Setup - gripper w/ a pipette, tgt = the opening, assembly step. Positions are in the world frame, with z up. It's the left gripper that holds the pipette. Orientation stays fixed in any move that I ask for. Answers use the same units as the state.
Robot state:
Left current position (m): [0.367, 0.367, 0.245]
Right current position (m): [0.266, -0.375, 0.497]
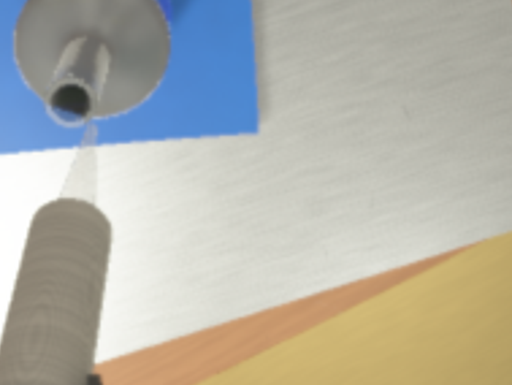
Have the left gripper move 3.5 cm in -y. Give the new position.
[0.367, 0.332, 0.245]
